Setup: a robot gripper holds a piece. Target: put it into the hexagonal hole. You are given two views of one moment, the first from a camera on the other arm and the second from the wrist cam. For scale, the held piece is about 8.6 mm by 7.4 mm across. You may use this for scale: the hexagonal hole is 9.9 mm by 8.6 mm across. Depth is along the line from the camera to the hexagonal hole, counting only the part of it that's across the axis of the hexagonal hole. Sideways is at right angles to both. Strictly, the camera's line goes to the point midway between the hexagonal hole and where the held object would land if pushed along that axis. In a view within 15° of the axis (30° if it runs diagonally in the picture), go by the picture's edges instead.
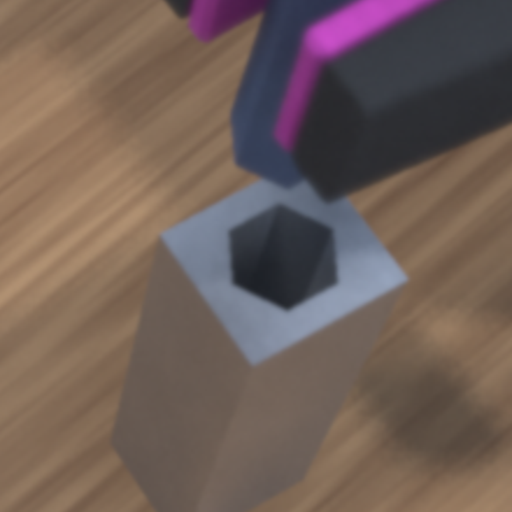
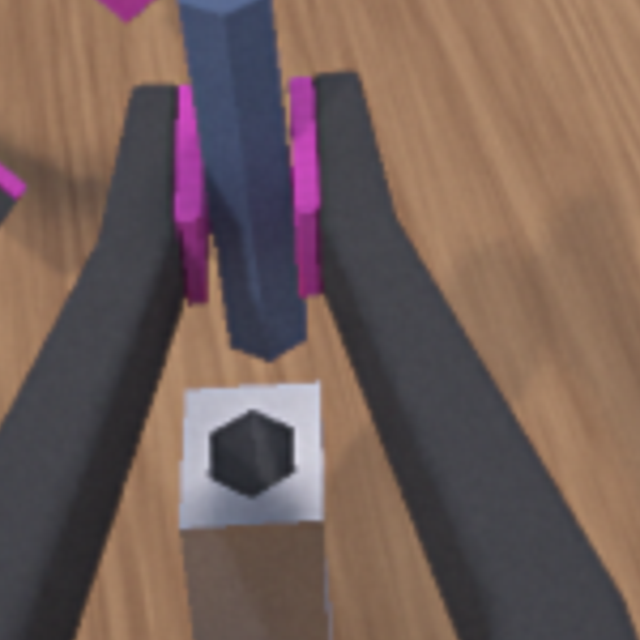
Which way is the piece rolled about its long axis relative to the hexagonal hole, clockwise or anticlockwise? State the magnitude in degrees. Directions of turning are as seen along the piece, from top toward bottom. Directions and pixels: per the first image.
anticlockwise, 2°
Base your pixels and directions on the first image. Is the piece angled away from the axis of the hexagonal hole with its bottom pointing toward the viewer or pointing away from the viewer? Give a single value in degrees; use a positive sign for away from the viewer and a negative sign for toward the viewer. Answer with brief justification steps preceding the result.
Bottom at (282, 138)
10 mm back along its center line: (310, 67)
If it were straight, that would be at (307, 63)
The difference has a component of 3.0 px toward the viewer
At about 12.56 px/mm, that's 3.0 / 12.56 = 0.2 mm
Its top leans asin(0.2 / 10) = 1° that way, so its bottom points away from the viewer
Final answer: +1
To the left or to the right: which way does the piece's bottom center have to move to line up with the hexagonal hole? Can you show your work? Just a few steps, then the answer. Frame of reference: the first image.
Bottom at (282, 138), hexagonal hole at (283, 256)
Gap along the axis ≈ 16.7 mm
Pushed straight in, it lands at (246, 244)
Its miss has a component of 38.0 px to the left
Scale that way ≈ 12.36 px/mm
Offset = 38.0 / 12.36 = 3.1 mm
Final answer: right
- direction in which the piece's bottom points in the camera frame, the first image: [0.01, 0.30, 0.95]
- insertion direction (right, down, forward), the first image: [0.03, 0.33, 0.94]
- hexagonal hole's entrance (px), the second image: (251, 452)
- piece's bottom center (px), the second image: (268, 326)
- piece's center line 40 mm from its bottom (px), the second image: (227, 12)
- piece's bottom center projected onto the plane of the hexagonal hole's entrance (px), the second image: (276, 433)
